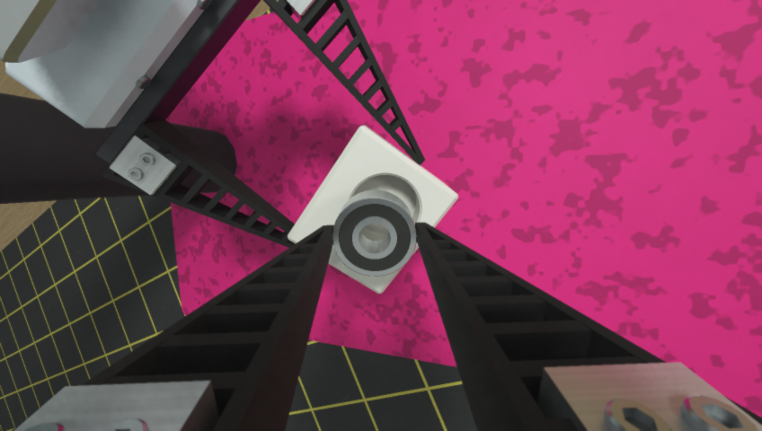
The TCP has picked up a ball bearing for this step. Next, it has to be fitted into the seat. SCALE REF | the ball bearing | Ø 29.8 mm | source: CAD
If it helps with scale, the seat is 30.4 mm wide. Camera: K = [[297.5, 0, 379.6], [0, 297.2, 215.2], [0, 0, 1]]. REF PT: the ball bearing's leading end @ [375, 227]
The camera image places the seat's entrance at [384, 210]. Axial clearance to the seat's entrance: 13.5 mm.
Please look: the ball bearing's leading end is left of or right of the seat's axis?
Left
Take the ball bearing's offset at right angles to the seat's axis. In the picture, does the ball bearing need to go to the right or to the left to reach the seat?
It needs to go to the right.
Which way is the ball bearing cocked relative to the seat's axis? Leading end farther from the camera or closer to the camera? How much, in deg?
Farther, 0.8°
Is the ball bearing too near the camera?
No
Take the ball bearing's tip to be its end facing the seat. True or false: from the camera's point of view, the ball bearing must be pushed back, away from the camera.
False
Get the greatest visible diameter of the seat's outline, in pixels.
70 px
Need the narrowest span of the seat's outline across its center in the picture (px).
67 px
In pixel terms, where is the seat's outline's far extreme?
[387, 242]
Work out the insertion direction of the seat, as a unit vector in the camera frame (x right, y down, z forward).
[-0.03, -0.30, 0.95]
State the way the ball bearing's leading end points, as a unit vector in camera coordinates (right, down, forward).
[0.01, -0.29, 0.96]
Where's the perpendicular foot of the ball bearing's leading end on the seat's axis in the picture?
[386, 220]
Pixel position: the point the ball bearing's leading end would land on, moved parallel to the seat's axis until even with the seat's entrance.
[374, 216]
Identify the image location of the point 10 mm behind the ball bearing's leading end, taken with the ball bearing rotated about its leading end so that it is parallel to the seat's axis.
[375, 236]
